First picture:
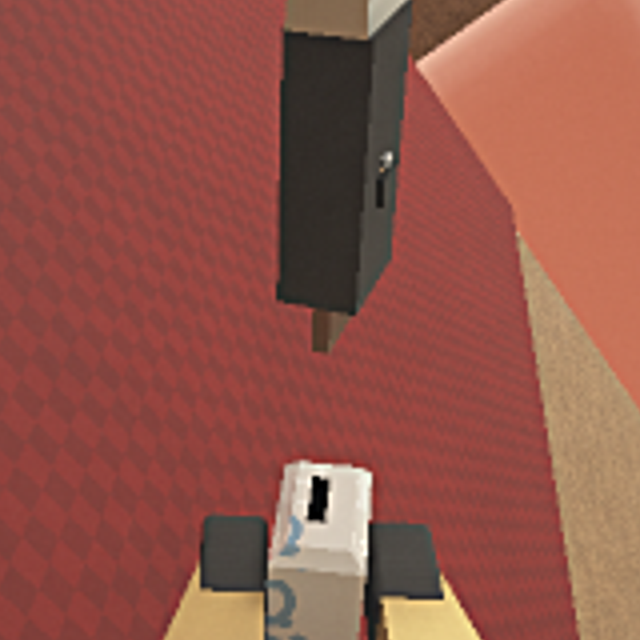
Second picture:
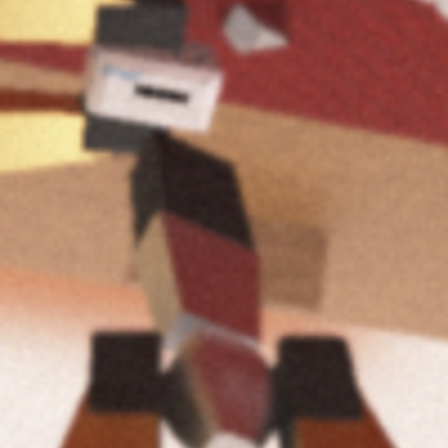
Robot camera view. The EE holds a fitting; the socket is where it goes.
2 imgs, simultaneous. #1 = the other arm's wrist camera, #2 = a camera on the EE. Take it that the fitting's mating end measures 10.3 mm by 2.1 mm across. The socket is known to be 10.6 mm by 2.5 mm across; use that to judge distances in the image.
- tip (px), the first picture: (332, 333)
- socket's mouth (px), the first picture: (318, 499)
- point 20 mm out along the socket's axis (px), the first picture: (330, 364)
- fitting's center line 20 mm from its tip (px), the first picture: (341, 174)
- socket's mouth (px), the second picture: (161, 94)
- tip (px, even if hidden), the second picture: (178, 151)
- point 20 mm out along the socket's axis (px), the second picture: (175, 140)
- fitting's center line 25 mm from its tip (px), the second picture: (189, 217)
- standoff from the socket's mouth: 24.3 mm
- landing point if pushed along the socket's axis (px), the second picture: (162, 93)
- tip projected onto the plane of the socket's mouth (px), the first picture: (318, 499)
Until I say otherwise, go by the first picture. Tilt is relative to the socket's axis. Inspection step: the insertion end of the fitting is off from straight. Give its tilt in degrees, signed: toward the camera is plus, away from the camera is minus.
-4°
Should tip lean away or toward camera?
toward
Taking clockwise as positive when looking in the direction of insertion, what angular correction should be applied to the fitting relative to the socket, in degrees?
-14°
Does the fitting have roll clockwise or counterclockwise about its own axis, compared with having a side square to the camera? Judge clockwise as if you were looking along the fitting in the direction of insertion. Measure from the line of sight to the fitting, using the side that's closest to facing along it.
clockwise
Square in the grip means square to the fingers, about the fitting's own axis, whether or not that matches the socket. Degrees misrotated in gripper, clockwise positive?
+25°
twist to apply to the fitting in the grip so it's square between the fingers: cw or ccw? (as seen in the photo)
ccw
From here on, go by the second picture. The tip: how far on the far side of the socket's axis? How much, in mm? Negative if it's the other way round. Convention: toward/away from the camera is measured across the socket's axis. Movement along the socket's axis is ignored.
-0.1
